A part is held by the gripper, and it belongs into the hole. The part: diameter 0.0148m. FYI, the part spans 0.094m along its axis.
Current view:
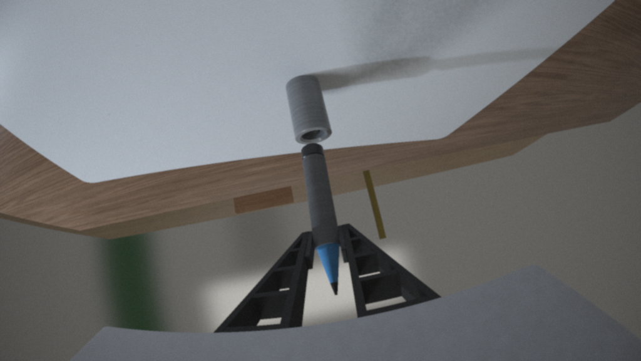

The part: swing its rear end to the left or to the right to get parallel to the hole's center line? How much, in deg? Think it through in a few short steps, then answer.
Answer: Leading end at [311, 149]
50 mm back along its center line: [323, 218]
If it were straight, that would be at [328, 223]
The difference has a component of 3.4 px to the left
At about 1.69 px/mm, that's 3.4 / 1.69 = 2.0 mm
Its rear end leans asin(2.0 / 50) = 2° that way, so its leading end points to the right
Answer: 2 deg right
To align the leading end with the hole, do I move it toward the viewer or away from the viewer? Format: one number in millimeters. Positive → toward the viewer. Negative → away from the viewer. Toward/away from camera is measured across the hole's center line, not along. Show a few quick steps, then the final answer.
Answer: Leading end at [311, 149], hole at [313, 136]
Gap along the axis ≈ 8.7 mm
Pushed straight in, it lands at [309, 137]
Its miss has a component of 0.1 px toward the viewer
Scale that way ≈ 0.61 px/mm
Offset = 0.1 / 0.61 = 0.2 mm
Answer: -0.2
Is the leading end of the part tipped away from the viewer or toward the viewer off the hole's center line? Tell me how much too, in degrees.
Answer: 15 deg away
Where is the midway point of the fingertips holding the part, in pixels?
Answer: [326, 233]
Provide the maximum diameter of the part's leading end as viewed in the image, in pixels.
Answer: 19
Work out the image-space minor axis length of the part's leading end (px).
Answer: 12
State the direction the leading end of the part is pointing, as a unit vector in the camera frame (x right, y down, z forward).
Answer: [-0.16, -0.86, 0.49]
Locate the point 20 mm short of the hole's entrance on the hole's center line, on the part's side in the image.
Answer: [319, 163]
